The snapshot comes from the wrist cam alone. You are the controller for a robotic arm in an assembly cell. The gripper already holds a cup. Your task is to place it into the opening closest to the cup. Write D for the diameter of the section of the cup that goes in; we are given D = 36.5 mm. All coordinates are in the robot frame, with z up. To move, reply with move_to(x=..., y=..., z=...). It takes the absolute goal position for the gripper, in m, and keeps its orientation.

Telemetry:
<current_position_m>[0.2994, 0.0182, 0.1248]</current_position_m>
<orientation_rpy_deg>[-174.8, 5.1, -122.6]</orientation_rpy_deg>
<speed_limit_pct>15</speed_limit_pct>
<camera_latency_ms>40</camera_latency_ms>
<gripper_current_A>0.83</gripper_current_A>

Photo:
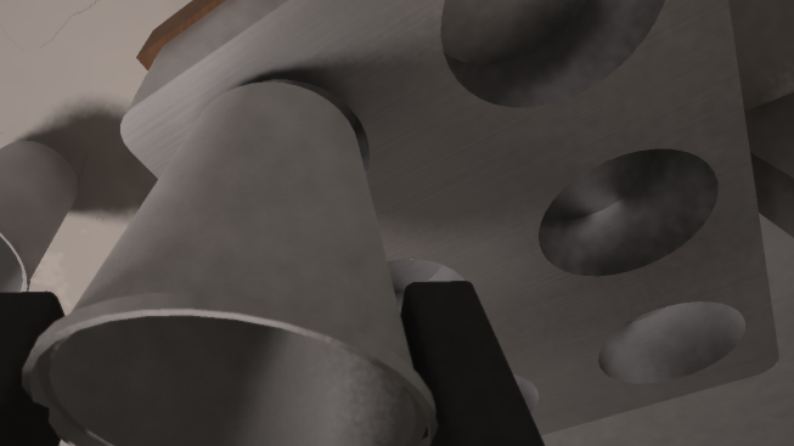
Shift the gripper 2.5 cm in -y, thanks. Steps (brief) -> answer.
Now at [0.2994, 0.0182, 0.1248]
Move by [0.0000, -0.0250, 0.0000]
x: 0.2994 + 0.0000 = 0.2994
y: 0.0182 - 0.0250 = -0.0068
z: 0.1248 + 0.0000 = 0.1248
So: move_to(x=0.2994, y=-0.0068, z=0.1248)
